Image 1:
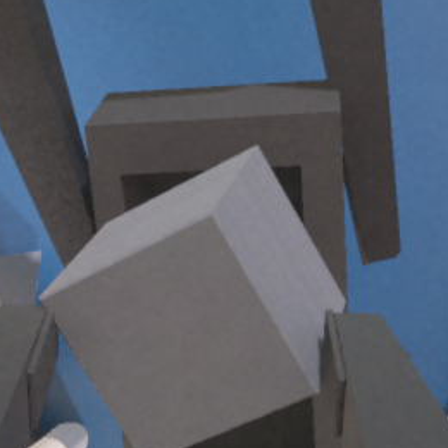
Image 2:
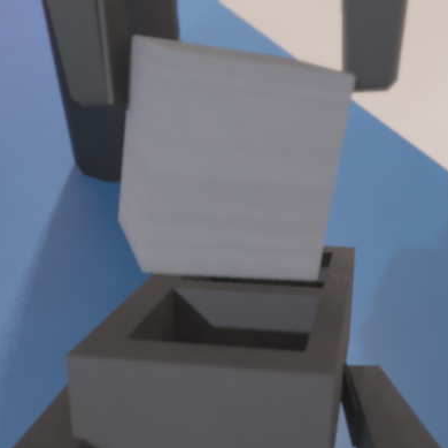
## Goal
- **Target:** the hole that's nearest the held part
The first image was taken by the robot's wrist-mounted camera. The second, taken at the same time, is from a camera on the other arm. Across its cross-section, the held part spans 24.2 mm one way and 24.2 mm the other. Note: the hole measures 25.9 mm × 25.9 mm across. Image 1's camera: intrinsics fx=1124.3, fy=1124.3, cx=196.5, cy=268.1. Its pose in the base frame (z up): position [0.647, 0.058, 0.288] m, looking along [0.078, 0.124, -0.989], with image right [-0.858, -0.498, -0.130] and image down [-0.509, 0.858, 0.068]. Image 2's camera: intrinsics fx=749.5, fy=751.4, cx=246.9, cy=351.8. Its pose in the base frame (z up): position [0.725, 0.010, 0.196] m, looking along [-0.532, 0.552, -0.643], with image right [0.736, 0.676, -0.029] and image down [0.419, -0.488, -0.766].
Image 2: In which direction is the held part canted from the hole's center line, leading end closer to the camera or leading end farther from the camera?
Farther
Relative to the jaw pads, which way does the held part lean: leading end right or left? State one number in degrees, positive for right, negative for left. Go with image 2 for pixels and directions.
-12
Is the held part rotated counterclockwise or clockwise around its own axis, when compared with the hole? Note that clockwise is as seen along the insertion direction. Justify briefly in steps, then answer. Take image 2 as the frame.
Across its leading end, its midline runs from (129, 245) to (288, 254)
Matched to the hole, that would run from (132, 234) to (292, 265)
So it's rolled about 26° counterclockwise
Final answer: Counterclockwise
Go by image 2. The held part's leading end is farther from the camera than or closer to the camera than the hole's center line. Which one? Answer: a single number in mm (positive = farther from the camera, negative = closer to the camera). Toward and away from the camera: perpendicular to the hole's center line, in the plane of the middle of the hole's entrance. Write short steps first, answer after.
Image 2: leading end at (211, 250), hole at (231, 315)
Image 1: leading end at (225, 260), hole at (216, 254)
Let g be the gap along the axis, d the offset away from image 2's camera, and s the offset to the right in image 2
s ≈ -2.9 mm
In image 2 it looks 9.6 mm out along the axis: 0.95 g + 0.33 d = 9.6
In image 1 it looks 0.5 mm out along the axis: 0.37 g + 0.83 d + 0.42 s = 0.5
Solving: g = 11.1 mm, d = -2.9 mm
Final answer: -2.9
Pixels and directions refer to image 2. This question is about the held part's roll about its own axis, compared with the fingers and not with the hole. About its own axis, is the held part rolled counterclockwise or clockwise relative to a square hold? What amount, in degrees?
Counterclockwise, 32°
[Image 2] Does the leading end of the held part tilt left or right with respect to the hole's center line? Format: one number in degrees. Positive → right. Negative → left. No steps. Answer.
-8
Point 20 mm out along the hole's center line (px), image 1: (205, 310)
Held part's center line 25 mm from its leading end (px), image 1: (180, 338)
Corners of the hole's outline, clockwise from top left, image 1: (120, 174), (301, 165), (309, 331), (138, 337)
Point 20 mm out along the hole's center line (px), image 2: (231, 186)
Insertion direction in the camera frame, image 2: [-0.01, 0.93, 0.37]
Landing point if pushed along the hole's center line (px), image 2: (212, 322)
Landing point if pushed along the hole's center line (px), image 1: (230, 231)
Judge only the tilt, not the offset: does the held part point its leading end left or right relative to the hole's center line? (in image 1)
Right
